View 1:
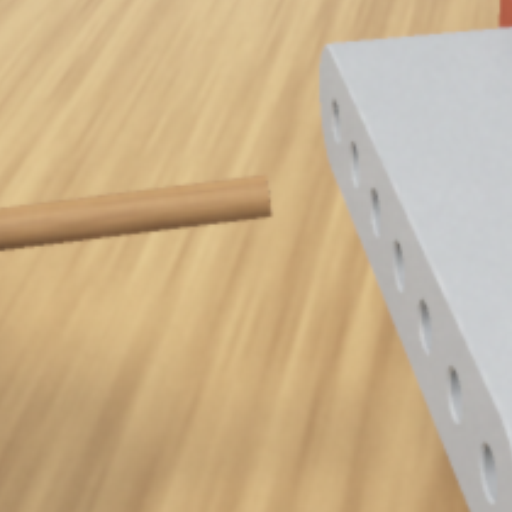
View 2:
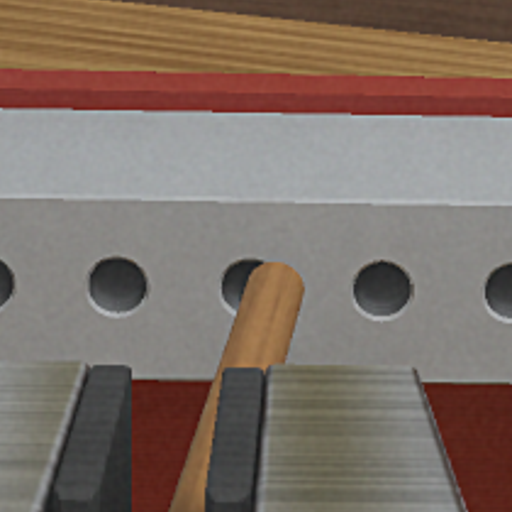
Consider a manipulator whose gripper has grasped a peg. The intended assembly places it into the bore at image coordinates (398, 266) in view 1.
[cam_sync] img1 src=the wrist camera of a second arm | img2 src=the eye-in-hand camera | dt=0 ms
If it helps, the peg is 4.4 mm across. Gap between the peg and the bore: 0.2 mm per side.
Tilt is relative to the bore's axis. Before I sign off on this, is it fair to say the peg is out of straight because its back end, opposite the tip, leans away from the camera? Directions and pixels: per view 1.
Yes
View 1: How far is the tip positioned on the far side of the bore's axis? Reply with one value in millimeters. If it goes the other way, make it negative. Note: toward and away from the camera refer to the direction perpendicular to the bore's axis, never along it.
4.6
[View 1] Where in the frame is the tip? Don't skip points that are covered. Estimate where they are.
(269, 195)
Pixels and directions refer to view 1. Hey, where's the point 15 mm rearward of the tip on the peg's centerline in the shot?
(126, 213)
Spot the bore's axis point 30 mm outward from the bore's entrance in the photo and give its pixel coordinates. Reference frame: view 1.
(106, 299)
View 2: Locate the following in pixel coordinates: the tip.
(275, 288)
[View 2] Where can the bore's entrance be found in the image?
(382, 291)
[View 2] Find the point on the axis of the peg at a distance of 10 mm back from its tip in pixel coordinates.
(255, 352)
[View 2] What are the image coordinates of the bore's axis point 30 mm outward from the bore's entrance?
(391, 461)
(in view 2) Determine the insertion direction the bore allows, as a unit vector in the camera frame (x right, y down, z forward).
[-0.03, -0.21, 0.98]
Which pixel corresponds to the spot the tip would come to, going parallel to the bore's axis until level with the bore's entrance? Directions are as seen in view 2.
(280, 232)
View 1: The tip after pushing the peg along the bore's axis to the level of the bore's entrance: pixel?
(381, 183)
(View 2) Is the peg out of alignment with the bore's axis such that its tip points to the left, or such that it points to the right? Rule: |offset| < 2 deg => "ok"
Right
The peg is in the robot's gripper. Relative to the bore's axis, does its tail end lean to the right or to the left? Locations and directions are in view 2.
Left
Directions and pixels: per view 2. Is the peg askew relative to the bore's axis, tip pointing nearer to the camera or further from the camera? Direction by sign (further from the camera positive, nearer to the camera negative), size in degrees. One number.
-5
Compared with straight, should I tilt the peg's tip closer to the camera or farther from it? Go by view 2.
Farther from the camera.
